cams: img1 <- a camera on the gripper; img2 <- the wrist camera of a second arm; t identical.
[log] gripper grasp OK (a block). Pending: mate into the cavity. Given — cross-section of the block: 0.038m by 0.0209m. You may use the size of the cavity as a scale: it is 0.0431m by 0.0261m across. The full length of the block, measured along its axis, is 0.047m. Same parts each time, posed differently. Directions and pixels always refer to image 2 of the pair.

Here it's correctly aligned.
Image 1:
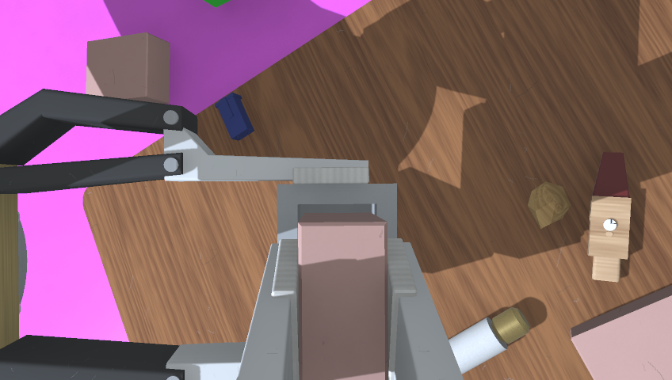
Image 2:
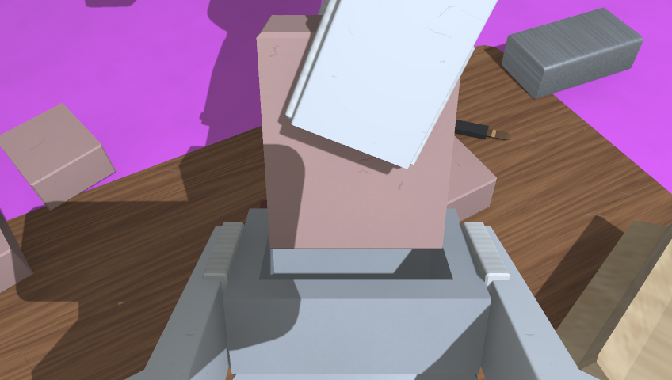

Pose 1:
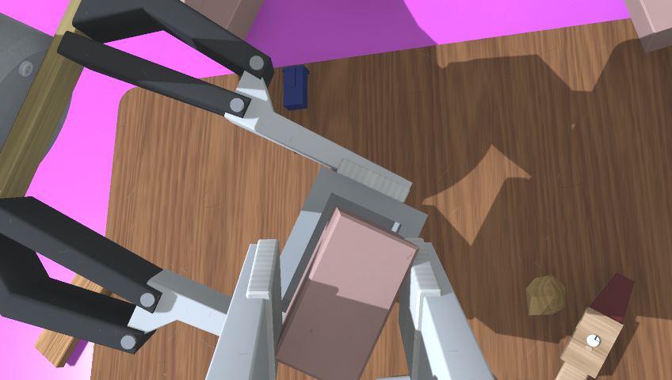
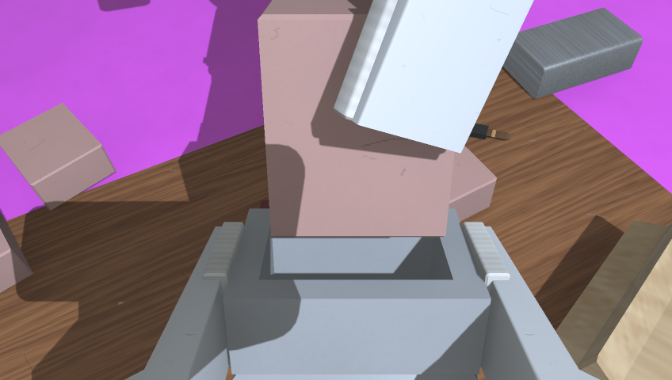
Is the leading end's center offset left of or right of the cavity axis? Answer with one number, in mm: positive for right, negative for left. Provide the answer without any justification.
+0.4
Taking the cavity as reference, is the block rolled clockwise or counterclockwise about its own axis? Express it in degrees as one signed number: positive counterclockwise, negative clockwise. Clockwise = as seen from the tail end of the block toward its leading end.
0
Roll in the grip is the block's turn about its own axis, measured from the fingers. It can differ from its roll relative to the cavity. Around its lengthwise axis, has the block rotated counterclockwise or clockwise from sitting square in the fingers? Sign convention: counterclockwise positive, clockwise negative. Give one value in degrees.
-25
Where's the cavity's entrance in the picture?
(354, 247)
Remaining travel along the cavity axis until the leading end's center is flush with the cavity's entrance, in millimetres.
9.1 mm
